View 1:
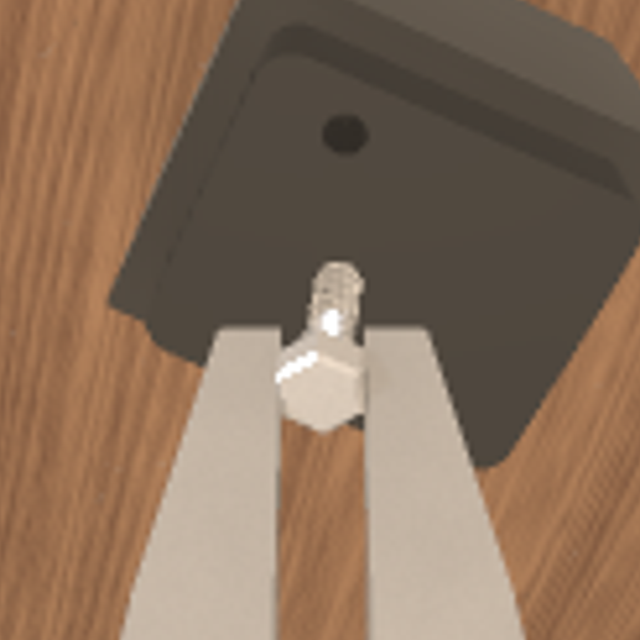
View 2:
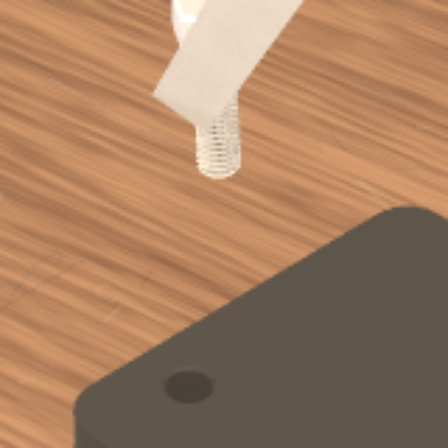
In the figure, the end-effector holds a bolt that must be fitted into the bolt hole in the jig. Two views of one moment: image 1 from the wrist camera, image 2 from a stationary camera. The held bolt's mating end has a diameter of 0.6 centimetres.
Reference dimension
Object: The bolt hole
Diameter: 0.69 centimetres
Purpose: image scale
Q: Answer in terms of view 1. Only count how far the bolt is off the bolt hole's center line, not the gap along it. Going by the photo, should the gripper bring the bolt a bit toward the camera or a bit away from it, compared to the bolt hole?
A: A bit toward the camera, 5 mm.
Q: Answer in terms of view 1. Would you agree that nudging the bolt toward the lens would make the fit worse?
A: No
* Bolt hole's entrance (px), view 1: [345, 135]
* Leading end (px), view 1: [338, 281]
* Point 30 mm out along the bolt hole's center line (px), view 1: [341, 214]
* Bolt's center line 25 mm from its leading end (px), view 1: [321, 383]
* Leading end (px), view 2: [219, 164]
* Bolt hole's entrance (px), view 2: [188, 385]
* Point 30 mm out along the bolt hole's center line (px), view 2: [187, 215]
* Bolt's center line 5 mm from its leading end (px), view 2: [217, 135]
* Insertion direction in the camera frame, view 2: [0.03, 0.86, 0.52]
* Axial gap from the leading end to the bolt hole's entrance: 40 mm
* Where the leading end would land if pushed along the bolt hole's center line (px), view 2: [220, 394]
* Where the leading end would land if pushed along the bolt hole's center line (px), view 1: [343, 163]
